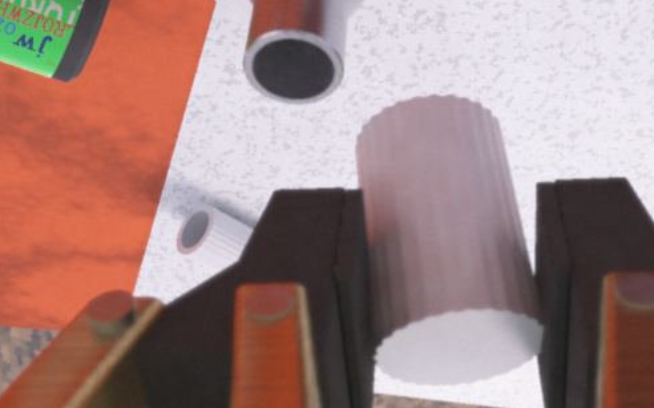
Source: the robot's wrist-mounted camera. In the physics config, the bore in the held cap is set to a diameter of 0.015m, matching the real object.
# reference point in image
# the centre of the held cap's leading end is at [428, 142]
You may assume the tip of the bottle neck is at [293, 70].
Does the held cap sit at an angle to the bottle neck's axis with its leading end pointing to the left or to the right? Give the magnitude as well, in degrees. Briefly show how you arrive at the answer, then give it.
Leading end at [428, 142]
30 mm back along its center line: [460, 343]
If it were straight, that would be at [432, 333]
The difference has a component of 30.3 px to the right
At about 8.57 px/mm, that's 30.3 / 8.57 = 3.5 mm
Its rear end leans asin(3.5 / 30) = 7° that way, so its leading end points to the left
=> 7° left

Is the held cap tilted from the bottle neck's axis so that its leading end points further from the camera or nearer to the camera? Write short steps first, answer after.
Leading end at [428, 142]
30 mm back along its center line: [460, 343]
If it were straight, that would be at [432, 333]
The difference has a component of 11.3 px further from the camera
At about 4.59 px/mm, that's 11.3 / 4.59 = 2.5 mm
Its rear end leans asin(2.5 / 30) = 5° that way, so its leading end points nearer to the camera
=> nearer

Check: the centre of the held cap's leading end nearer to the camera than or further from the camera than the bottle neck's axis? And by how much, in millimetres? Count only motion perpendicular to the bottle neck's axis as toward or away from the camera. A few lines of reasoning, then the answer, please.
Leading end at [428, 142], bottle neck at [293, 70]
Gap along the axis ≈ 7.6 mm
Pushed straight on, it lands at [427, 103]
Its miss has a component of 25.9 px further from the camera
Scale that way ≈ 5.16 px/mm
Offset = 25.9 / 5.16 = 5.0 mm
=> 5.0 mm further
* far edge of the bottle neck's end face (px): [294, 105]
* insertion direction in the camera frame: [0.00, -0.73, 0.68]
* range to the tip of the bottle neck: 12.7 cm
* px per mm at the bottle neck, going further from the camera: 5.3
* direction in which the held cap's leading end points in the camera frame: [-0.11, -0.78, 0.61]
